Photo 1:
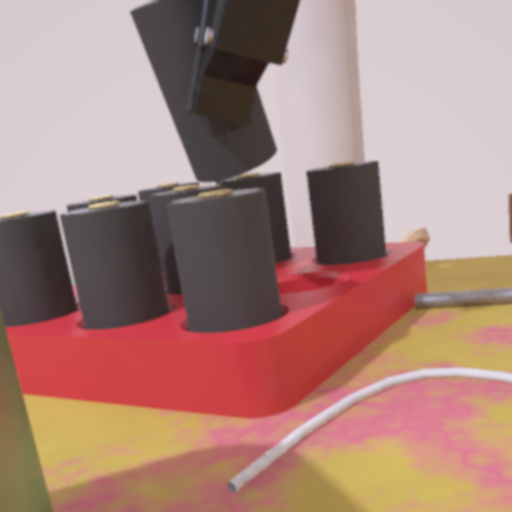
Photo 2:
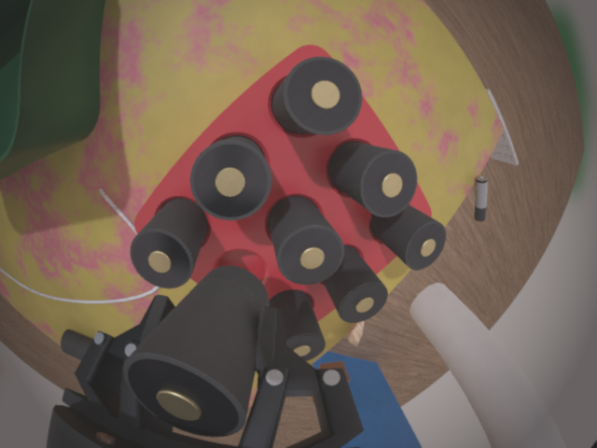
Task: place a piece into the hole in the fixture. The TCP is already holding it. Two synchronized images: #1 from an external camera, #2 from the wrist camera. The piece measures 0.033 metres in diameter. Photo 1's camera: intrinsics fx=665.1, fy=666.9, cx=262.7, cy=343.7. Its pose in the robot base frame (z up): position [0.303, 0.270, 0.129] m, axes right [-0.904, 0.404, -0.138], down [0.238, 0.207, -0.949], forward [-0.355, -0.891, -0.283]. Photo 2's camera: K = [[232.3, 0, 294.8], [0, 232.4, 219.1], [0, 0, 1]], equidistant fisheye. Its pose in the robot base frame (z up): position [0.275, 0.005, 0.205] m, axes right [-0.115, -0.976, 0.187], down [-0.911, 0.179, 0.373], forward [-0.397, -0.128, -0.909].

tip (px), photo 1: [236, 164]
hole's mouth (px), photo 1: [301, 281]
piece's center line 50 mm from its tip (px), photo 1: [187, 26]
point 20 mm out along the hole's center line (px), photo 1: [295, 233]
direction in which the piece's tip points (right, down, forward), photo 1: [0.32, 0.81, 0.50]
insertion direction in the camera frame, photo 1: [0.14, 0.95, 0.28]
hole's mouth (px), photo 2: [240, 273]
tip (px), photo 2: [233, 299]
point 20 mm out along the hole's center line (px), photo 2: [240, 291]
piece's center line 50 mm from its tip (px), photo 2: [193, 375]
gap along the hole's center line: 50 mm
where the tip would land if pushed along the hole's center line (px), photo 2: [236, 247]
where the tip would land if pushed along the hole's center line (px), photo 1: [255, 291]
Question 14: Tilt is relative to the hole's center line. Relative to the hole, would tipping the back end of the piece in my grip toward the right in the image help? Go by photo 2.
Yes
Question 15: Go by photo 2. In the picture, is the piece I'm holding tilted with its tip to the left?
No
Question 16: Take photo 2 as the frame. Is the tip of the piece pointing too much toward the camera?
No
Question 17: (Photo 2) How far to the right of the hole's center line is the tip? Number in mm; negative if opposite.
-4
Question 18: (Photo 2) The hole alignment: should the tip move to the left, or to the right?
right
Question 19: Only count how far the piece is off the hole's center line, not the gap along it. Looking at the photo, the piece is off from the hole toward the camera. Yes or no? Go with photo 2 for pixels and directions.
Yes
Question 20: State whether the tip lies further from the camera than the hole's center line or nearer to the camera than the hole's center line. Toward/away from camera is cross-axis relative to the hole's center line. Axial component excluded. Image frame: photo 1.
nearer
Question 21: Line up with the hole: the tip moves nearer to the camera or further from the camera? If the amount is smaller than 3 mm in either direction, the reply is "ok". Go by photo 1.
further
